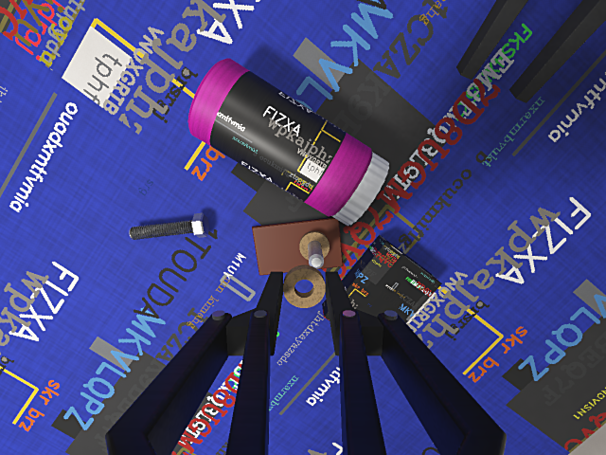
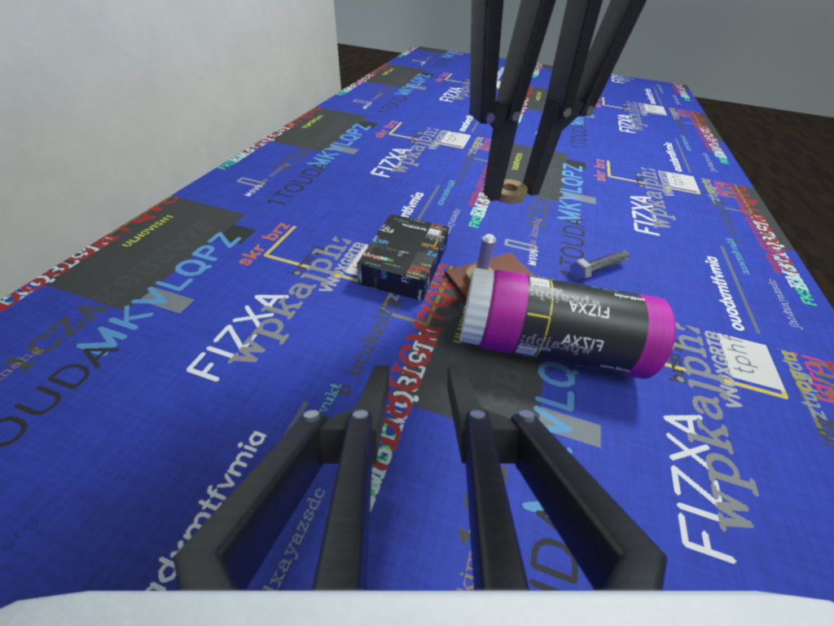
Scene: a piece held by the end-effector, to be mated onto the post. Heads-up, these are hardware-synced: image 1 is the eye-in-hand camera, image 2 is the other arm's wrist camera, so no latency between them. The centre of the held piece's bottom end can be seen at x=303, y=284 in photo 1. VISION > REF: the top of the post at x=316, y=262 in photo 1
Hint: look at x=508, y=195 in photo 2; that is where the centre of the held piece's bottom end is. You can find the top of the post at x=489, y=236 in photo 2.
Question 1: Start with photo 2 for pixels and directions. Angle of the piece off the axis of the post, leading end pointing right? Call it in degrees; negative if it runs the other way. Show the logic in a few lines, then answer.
Leading end at x=508, y=195
10 mm back along its center line: x=511, y=181
If it were straight, that would be at x=512, y=181
The difference has a component of 0.5 px left
At about 1.6 px/mm, that's 0.5 / 1.6 = 0.3 mm
Its tail end leans asin(0.3 / 10) = 2° that way, so its leading end points right
Answer: +2
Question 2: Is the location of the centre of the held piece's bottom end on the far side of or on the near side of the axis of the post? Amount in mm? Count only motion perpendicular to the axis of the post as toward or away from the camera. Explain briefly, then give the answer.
Photo 2: leading end at x=508, y=195, post at x=489, y=236
Photo 1: leading end at x=303, y=284, post at x=316, y=262
Let g be the gap along the axis, d the offset away from photo 2's camera, and s the offset to the right in photo 2
s ≈ 5.4 mm
In photo 2 it looks 28.0 mm out along the axis: 0.83 g + 0.55 d - 0.01 s = 28.0
In photo 1 it looks -8.0 mm across the axis (right is positive): -0.68 d - 0.73 s = -8.0
Solving: g = 29.8 mm, d = 6.0 mm
Answer: far side, 6.0 mm
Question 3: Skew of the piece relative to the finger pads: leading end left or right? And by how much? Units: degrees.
Hard to tell from this view: somewhere between 9 degrees left and 21 degrees right. A closer look or another angle would help.
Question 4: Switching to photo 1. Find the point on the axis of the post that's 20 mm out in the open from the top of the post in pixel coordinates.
x=317, y=274
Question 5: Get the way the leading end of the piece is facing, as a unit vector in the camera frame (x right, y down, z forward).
[-0.03, -0.24, 0.97]
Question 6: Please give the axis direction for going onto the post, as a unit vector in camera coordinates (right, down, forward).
[0.00, -0.22, 0.97]
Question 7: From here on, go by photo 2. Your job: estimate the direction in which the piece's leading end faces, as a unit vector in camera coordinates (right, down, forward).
[-0.03, 0.69, 0.72]
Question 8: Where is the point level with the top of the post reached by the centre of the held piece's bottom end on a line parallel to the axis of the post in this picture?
x=498, y=233
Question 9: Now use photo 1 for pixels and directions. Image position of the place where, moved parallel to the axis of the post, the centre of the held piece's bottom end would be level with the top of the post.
x=303, y=265
